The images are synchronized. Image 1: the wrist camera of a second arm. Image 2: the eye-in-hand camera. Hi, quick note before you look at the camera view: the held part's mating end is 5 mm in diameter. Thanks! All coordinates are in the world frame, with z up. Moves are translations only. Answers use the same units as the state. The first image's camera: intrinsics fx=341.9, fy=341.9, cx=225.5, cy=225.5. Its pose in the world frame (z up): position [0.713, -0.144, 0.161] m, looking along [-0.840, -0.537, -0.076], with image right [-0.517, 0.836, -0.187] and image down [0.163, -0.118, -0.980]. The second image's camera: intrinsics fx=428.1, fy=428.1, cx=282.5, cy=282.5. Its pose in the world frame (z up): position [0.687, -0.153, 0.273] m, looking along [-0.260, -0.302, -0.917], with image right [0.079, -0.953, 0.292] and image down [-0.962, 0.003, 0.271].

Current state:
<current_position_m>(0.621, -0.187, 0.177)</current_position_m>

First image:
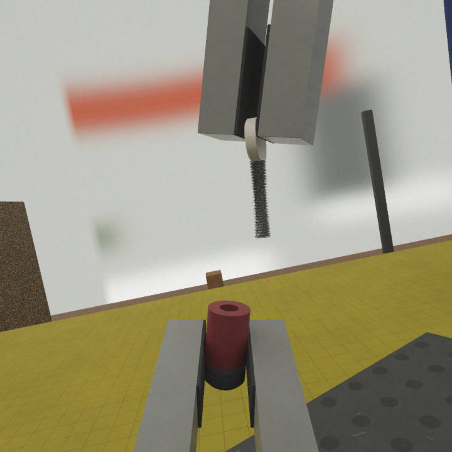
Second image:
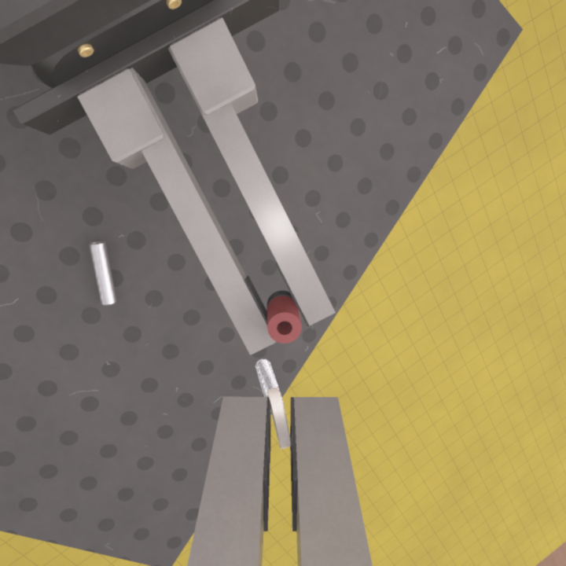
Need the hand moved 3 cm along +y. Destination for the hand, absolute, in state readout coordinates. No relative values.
(0.621, -0.157, 0.177)

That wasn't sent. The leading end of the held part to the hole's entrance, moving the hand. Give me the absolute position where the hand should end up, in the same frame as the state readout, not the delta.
(0.626, -0.200, 0.157)
